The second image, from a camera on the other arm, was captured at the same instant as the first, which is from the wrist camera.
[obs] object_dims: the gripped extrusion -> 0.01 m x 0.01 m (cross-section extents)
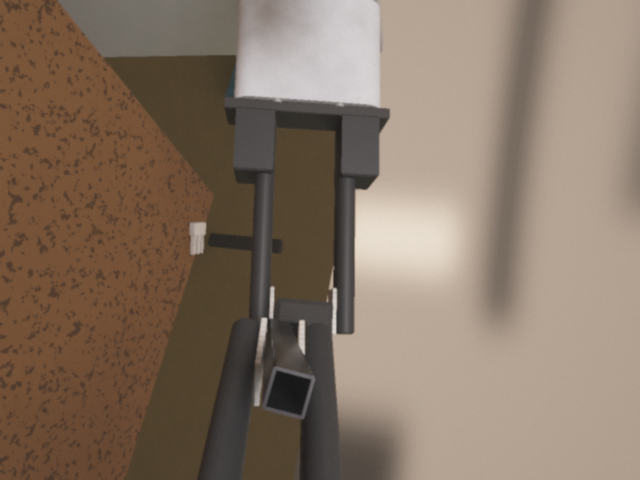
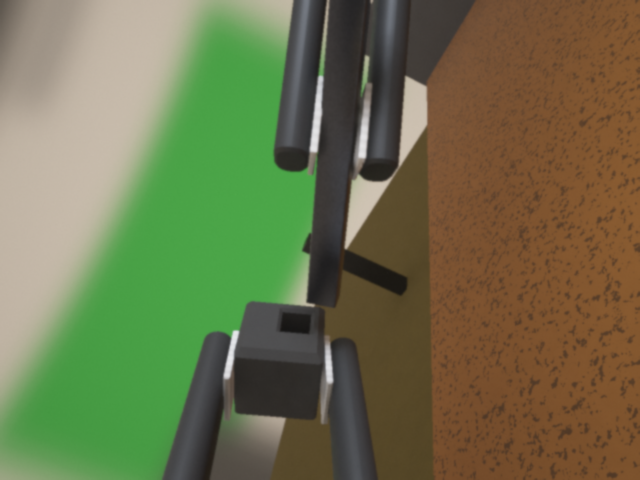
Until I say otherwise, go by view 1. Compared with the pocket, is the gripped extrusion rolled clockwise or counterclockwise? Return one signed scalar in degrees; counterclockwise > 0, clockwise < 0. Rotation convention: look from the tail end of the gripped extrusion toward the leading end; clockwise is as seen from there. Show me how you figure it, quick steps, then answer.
Across its leading end, its midline runs from (266, 328) to (287, 333)
Matched to the pocket, that would run from (266, 330) to (287, 331)
So it's rolled about 11° clockwise
Final answer: -11

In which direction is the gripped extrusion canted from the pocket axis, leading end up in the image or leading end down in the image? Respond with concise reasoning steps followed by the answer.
Leading end at (277, 331)
50 mm back along its center line: (280, 349)
If it were straight, that would be at (281, 324)
The difference has a component of 24.7 px down in the image
At about 2.85 px/mm, that's 24.7 / 2.85 = 8.7 mm
Its tail end leans asin(8.7 / 50) = 10° that way, so its leading end points up in the image
Final answer: up

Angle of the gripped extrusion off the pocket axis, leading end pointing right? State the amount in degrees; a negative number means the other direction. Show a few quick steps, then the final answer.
Leading end at (277, 331)
50 mm back along its center line: (280, 349)
If it were straight, that would be at (281, 324)
The difference has a component of 0.1 px right
At about 2.8 px/mm, that's 0.1 / 2.8 = 0.0 mm
Its tail end leans asin(0.0 / 50) = 0° that way
Final answer: 0

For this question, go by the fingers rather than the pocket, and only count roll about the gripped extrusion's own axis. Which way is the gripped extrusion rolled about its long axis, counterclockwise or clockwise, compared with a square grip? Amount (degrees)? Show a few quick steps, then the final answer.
Across its leading end, its midline runs from (266, 328) to (287, 333)
Square in the fingers, that would run from (266, 330) to (287, 331)
So it's rolled about 12° clockwise
Final answer: clockwise, 12°
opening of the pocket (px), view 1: (293, 333)
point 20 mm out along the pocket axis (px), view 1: (296, 331)
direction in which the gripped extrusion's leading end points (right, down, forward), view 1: [-0.12, 0.07, 0.99]
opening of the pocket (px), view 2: (296, 320)
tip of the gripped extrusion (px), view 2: (323, 298)
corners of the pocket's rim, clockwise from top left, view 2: (282, 309), (311, 312), (310, 332), (279, 329)
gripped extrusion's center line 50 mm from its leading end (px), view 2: (336, 150)
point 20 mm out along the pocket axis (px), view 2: (299, 274)
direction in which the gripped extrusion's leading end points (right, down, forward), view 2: [-0.08, 0.93, 0.36]
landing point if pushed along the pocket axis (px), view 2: (320, 322)
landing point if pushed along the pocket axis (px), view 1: (276, 332)
